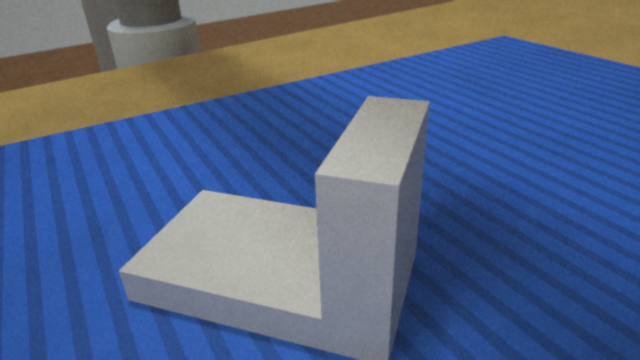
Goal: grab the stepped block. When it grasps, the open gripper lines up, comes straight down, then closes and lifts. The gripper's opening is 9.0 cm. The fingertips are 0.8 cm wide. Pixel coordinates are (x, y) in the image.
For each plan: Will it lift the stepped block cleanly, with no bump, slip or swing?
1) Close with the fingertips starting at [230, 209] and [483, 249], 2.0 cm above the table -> Yes.
